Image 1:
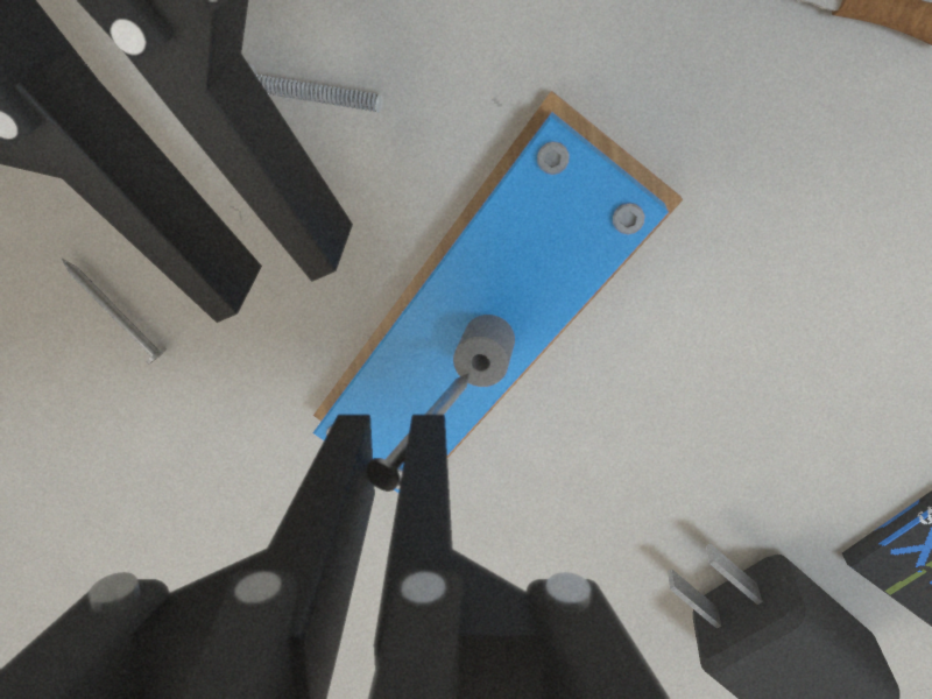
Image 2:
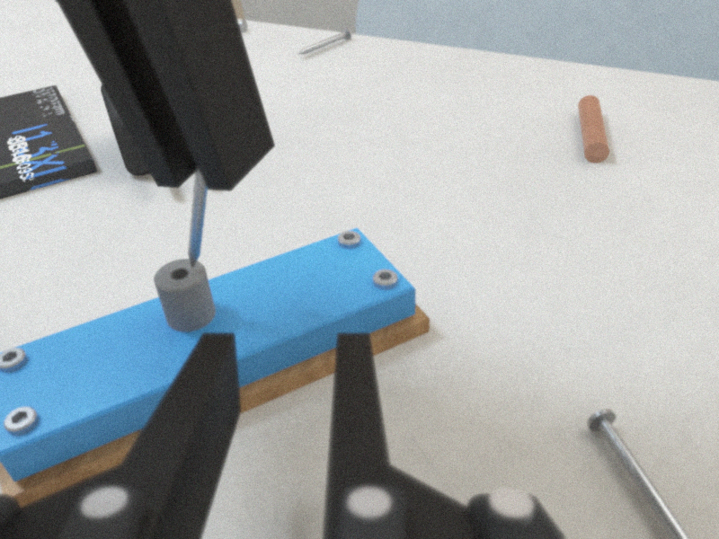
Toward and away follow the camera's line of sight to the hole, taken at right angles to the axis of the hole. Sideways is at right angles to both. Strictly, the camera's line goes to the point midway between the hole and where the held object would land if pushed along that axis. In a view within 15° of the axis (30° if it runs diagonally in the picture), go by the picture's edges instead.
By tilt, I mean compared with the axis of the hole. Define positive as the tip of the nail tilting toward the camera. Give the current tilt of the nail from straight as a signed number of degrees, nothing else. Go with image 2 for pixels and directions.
-7

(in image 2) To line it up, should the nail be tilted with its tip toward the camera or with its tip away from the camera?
Tilt it 7° with its tip toward the camera.

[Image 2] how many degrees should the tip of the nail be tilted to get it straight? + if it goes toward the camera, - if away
+7°

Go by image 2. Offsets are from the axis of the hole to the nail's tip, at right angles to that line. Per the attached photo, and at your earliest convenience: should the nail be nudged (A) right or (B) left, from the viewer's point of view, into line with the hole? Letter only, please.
B

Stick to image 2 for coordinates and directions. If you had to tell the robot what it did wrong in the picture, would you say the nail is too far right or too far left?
I'd say it's too far right.

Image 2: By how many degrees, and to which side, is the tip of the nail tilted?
15° to the left

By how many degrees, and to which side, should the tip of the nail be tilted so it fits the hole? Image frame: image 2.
15° to the right
